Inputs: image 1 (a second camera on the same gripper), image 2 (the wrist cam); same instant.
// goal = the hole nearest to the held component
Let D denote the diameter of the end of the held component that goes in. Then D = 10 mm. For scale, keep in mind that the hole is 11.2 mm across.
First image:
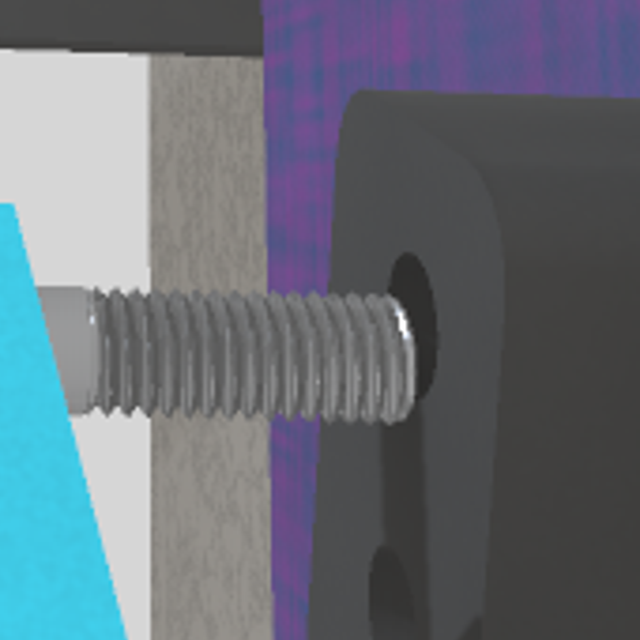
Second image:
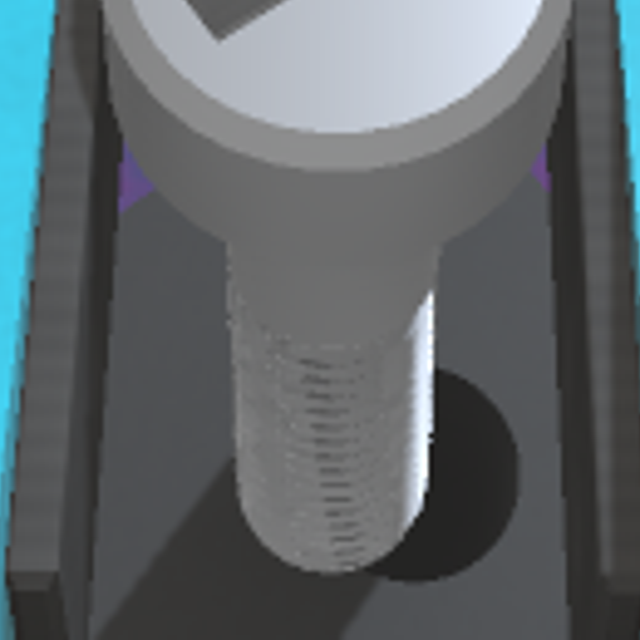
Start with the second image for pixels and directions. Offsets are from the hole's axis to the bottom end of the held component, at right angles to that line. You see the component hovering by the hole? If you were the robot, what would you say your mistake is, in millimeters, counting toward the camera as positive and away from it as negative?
+0.6 mm
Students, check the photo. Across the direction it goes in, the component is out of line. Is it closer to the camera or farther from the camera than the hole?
Closer
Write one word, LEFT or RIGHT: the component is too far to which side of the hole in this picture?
LEFT
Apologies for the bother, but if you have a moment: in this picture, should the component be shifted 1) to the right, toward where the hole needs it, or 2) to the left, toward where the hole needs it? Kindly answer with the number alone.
1
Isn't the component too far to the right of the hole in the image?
No
